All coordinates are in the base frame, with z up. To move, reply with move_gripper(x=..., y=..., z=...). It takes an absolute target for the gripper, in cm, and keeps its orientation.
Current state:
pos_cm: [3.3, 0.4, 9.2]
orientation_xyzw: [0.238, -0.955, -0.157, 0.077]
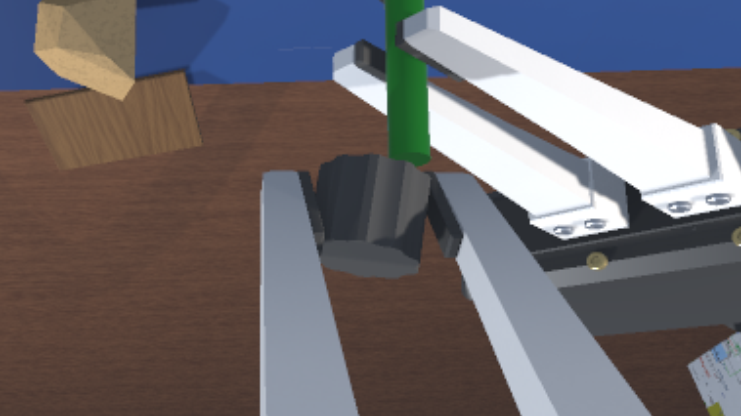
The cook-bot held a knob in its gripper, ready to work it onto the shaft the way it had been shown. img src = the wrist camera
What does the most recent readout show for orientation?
[0.238, -0.955, -0.157, 0.077]
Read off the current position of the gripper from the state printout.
[3.3, 0.4, 9.2]
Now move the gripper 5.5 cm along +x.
move_gripper(x=8.8, y=0.4, z=9.2)
